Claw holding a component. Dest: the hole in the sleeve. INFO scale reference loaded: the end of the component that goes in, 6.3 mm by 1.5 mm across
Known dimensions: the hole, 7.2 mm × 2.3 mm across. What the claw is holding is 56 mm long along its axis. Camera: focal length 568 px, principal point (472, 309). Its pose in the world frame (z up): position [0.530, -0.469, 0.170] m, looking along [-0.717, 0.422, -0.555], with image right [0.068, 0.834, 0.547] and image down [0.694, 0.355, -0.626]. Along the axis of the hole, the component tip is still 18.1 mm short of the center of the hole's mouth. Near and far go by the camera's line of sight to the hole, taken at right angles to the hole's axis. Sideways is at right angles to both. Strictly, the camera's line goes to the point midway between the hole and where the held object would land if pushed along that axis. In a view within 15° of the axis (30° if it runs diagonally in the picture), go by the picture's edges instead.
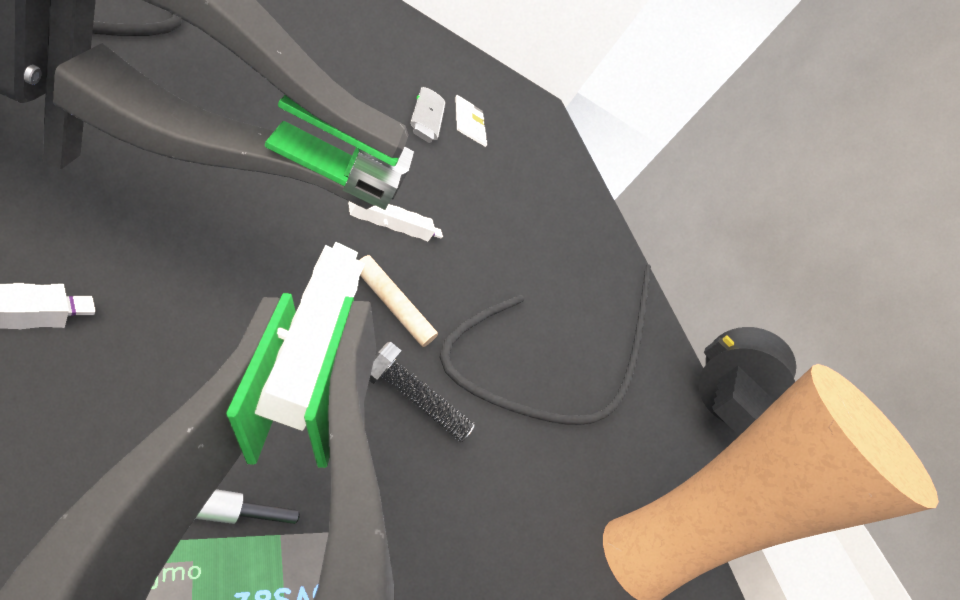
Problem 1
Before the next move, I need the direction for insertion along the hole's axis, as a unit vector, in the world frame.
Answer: [-0.99, 0.13, 0.01]
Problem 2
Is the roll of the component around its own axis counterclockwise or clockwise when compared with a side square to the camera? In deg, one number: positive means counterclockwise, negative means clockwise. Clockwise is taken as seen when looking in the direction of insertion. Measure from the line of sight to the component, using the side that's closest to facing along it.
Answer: -6
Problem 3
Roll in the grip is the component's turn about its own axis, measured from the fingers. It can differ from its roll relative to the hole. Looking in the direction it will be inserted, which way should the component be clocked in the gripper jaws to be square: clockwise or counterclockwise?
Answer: Counterclockwise
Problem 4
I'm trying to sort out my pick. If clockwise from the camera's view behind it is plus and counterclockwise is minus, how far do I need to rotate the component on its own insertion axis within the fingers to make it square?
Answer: -29°
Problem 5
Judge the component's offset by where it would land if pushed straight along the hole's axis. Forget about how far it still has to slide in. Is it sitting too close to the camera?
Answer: No
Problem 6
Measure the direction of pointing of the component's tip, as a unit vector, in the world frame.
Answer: [-0.99, 0.13, 0.01]
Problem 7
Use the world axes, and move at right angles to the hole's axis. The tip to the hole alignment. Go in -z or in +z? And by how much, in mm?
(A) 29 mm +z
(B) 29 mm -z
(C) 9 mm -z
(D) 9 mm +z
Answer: D
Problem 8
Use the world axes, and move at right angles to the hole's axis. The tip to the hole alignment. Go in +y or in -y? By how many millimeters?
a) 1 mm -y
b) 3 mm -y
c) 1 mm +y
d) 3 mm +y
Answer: a
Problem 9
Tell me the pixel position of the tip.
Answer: (345, 249)
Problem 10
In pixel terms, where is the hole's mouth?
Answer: (369, 189)
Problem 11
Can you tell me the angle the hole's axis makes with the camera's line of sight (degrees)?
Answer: 31 degrees
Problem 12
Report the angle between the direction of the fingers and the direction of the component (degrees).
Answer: 0 degrees
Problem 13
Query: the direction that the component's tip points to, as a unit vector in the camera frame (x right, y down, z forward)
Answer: [0.04, -0.65, 0.76]
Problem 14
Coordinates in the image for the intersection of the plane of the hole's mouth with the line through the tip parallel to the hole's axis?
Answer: (358, 214)
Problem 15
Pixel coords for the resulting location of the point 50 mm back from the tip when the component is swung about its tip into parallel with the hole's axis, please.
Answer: (293, 389)
